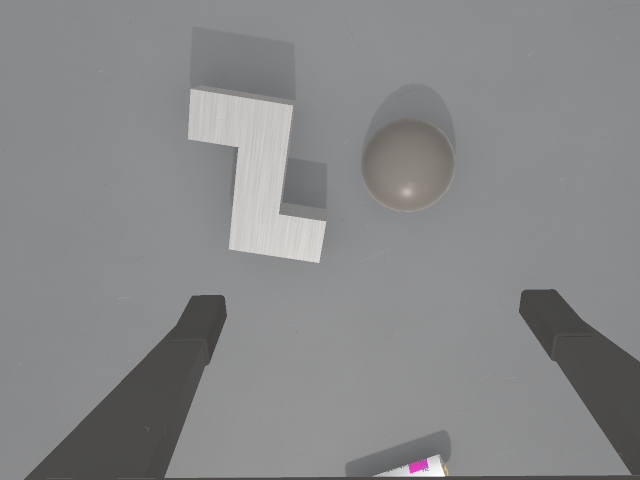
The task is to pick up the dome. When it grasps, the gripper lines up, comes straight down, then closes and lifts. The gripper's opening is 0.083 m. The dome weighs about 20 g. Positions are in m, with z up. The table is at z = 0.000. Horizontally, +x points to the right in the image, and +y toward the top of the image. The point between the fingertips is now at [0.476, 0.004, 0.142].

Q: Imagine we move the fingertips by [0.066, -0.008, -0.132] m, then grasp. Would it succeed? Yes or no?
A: No

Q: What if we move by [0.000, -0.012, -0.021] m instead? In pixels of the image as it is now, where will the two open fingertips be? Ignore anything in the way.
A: [240, 306] and [492, 301]
